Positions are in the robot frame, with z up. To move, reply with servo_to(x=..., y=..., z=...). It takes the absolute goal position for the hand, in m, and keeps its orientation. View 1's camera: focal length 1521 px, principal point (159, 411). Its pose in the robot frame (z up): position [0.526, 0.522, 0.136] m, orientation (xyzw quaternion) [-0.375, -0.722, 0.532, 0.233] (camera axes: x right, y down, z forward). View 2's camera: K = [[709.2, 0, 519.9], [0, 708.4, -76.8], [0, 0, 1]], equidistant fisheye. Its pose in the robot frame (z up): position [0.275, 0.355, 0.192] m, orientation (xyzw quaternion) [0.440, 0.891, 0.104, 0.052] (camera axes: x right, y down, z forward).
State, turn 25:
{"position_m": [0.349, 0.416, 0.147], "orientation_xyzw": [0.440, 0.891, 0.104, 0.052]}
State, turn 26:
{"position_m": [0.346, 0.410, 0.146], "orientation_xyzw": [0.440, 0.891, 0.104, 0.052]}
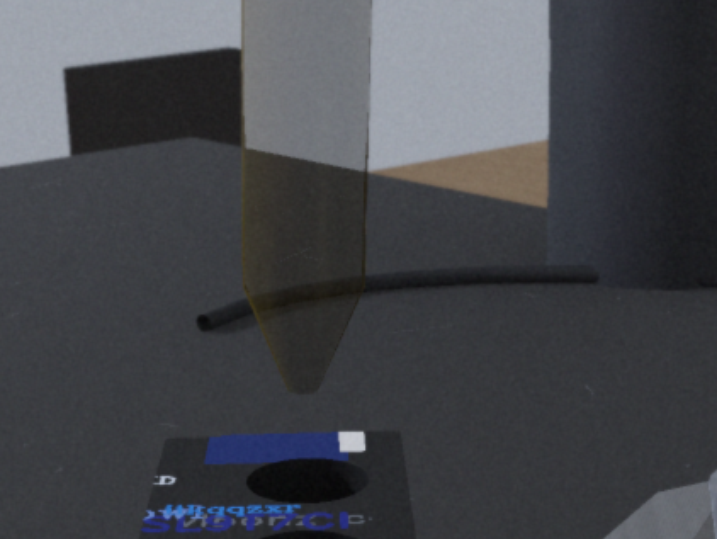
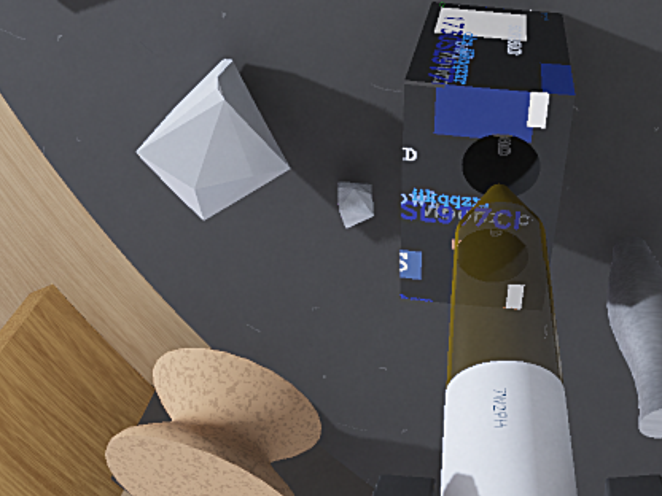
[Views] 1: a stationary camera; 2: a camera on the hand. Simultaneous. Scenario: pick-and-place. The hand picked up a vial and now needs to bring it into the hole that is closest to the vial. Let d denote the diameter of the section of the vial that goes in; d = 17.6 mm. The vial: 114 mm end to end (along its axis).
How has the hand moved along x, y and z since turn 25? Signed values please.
[-0.003, -0.006, -0.001]

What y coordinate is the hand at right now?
0.410 m

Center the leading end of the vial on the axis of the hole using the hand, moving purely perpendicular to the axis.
servo_to(x=0.348, y=0.411, z=0.146)

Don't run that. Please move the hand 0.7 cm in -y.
servo_to(x=0.346, y=0.403, z=0.146)
